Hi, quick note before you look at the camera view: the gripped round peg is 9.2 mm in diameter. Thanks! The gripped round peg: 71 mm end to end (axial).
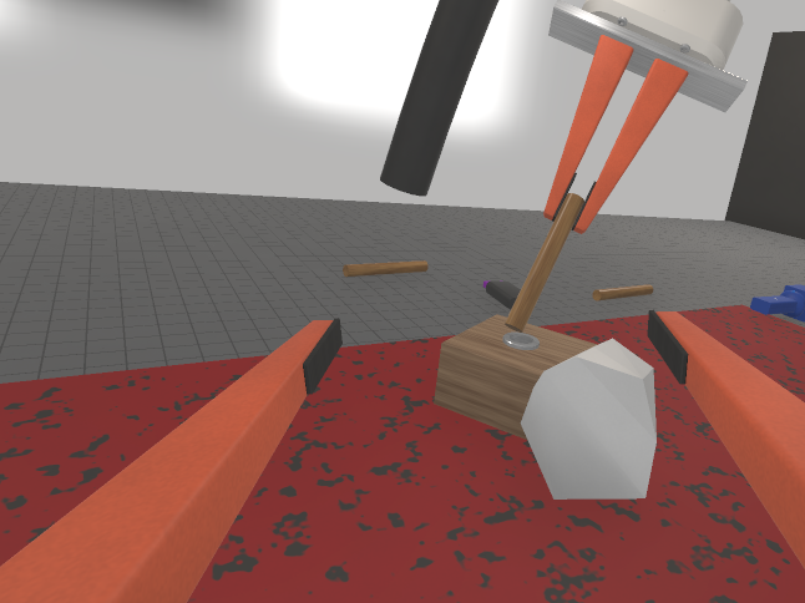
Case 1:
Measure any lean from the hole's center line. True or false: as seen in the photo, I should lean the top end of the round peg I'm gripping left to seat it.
True
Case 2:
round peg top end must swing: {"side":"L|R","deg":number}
{"side":"L","deg":16}
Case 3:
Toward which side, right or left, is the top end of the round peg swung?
right
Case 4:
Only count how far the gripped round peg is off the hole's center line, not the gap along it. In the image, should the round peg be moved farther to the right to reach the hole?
Yes
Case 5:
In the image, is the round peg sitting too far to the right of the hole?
No
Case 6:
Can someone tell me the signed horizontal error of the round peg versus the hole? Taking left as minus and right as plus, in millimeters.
-4 mm
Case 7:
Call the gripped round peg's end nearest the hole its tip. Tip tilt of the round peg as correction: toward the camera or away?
As correction, the tip should be tilted 30° away from the camera.
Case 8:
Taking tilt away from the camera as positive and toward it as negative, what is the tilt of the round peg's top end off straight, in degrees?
+30°
